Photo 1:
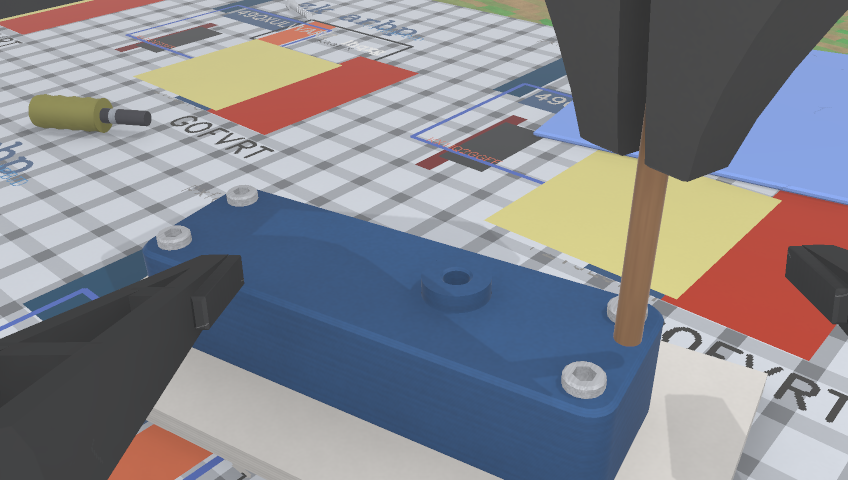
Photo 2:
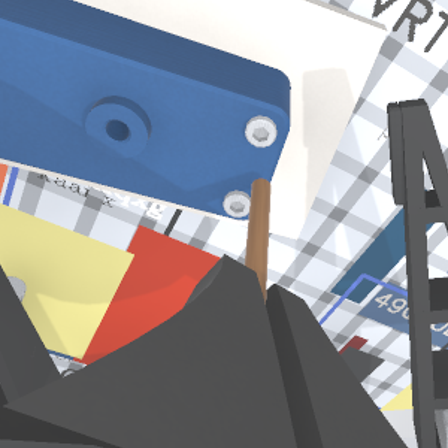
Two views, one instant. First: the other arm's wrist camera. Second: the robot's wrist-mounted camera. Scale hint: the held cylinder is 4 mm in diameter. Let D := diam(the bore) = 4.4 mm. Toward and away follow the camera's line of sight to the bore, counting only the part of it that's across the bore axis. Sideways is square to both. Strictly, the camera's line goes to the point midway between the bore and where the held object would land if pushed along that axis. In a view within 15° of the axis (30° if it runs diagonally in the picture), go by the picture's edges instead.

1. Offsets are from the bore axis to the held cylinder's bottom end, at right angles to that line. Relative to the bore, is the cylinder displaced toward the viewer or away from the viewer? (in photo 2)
Away from the viewer
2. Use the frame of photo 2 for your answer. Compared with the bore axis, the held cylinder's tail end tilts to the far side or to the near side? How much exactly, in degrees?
0.2° to the far side
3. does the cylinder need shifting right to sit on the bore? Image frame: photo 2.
no
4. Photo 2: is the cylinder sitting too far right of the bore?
yes
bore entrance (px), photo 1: (456, 275)
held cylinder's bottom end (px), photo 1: (627, 337)
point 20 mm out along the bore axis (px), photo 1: (456, 165)
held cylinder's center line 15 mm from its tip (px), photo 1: (640, 250)
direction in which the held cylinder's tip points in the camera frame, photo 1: [0.01, 0.85, 0.53]
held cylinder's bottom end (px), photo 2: (261, 186)
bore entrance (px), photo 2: (116, 131)
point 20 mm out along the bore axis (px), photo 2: (86, 190)
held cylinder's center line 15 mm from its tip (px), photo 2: (258, 232)
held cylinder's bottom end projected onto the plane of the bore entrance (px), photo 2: (261, 185)
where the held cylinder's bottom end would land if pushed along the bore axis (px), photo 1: (627, 340)
